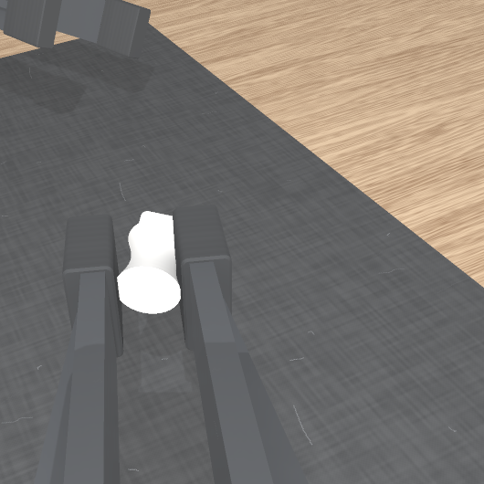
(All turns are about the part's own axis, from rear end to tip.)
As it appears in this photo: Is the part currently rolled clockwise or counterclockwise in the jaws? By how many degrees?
14 degrees clockwise
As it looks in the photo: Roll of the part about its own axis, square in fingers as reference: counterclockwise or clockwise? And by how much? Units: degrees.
14 degrees clockwise
